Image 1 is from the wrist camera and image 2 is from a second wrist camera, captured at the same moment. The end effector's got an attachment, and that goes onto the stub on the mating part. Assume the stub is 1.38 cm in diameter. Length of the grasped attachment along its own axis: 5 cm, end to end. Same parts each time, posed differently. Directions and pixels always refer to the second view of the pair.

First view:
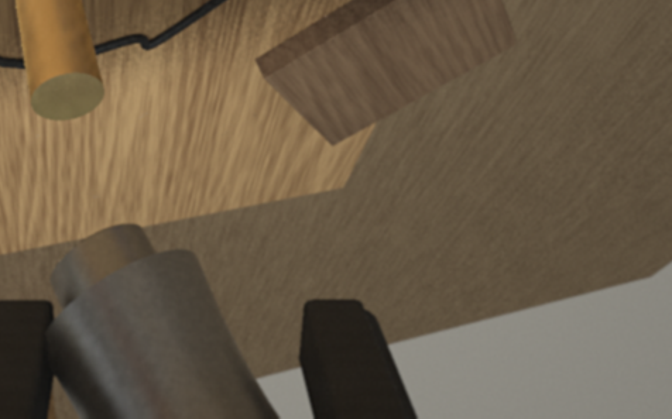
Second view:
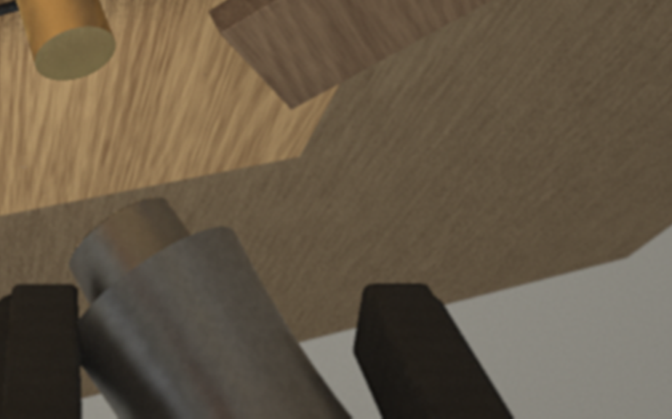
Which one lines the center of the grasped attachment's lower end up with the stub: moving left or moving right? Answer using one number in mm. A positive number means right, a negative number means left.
2

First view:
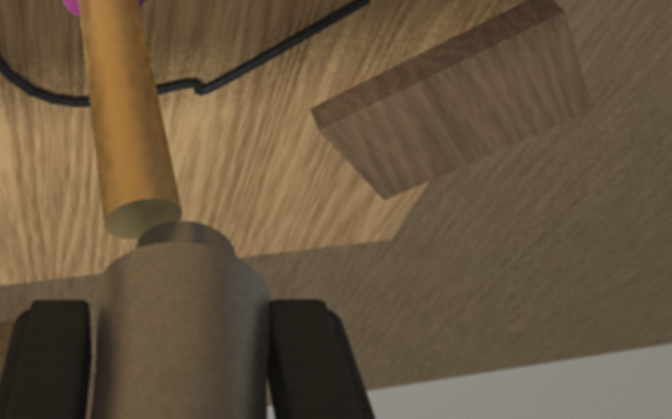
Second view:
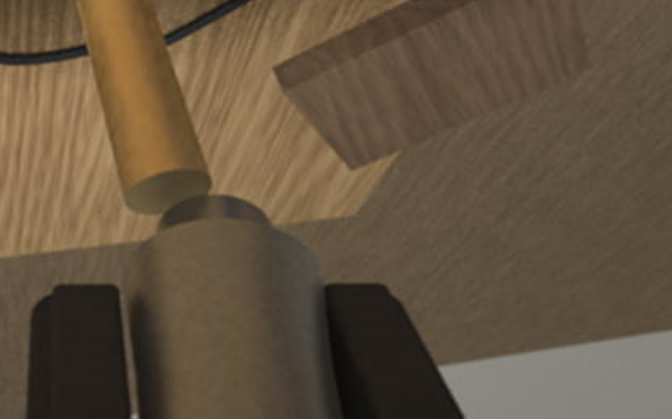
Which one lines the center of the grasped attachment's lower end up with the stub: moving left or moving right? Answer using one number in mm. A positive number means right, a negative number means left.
-5

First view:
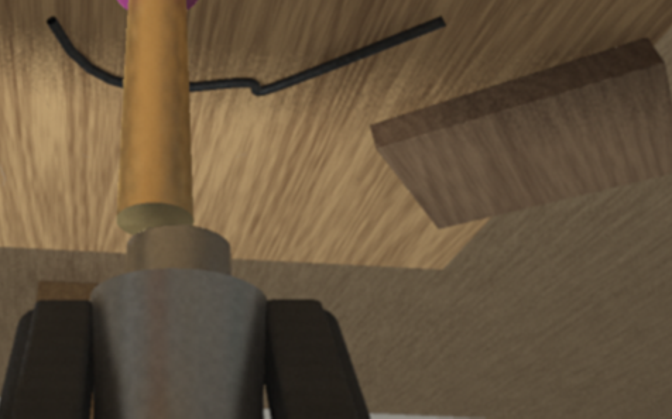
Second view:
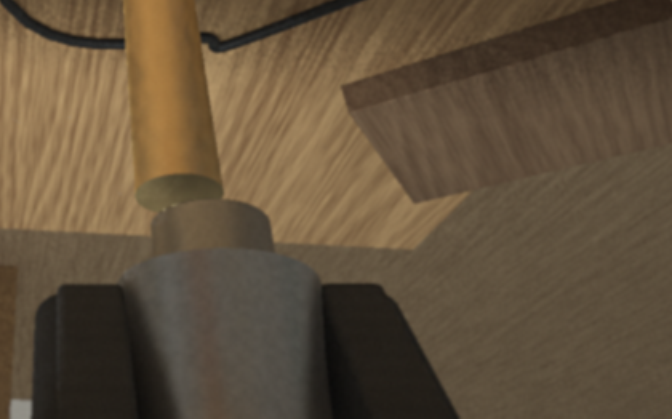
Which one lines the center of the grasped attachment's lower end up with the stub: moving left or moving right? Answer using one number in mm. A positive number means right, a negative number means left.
-4

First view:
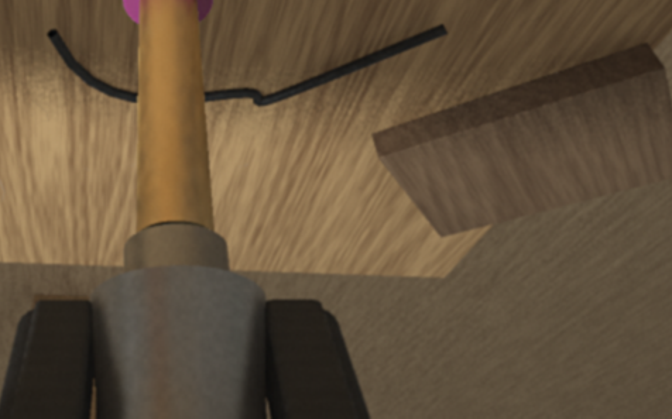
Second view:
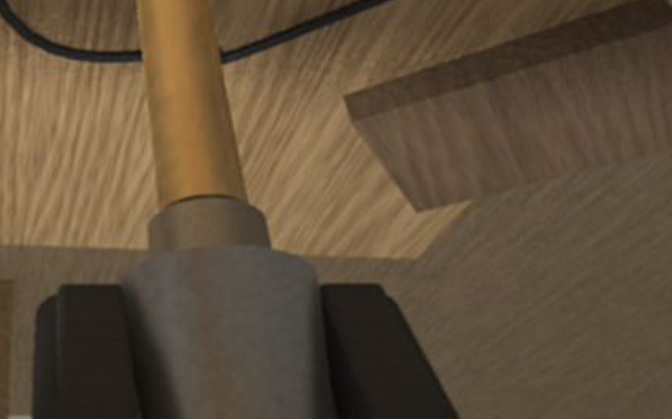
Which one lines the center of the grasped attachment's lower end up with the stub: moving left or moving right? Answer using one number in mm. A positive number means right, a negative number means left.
0

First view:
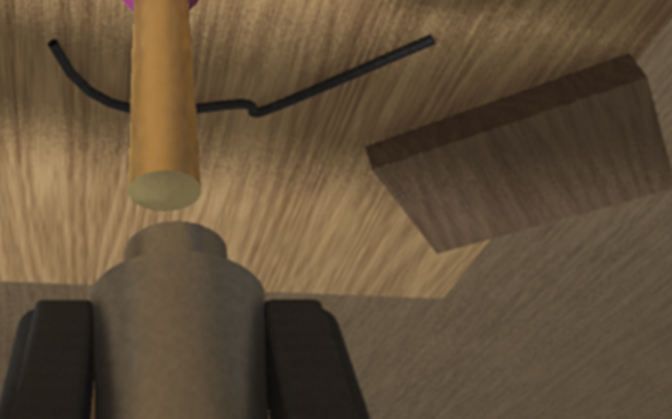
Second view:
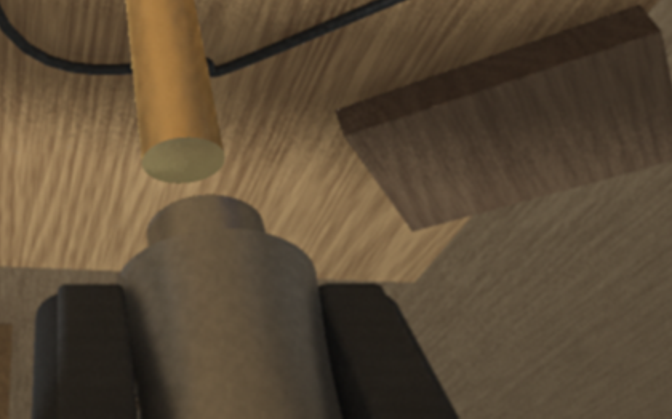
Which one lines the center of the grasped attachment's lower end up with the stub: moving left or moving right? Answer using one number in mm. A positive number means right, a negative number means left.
-2

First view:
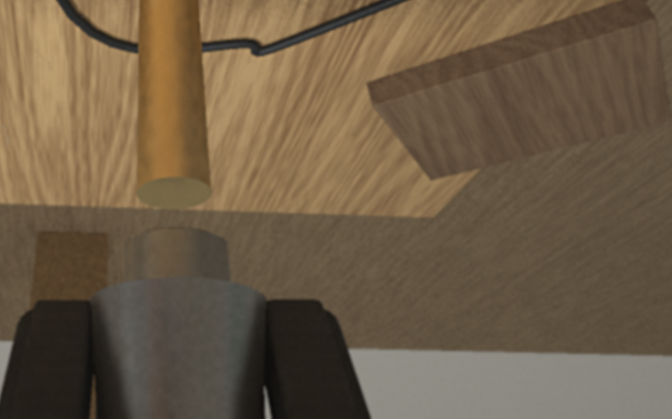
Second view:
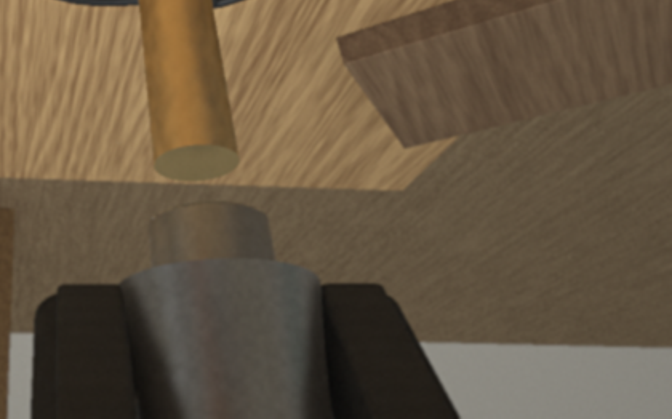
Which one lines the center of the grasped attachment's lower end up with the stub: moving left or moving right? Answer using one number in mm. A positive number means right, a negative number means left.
0
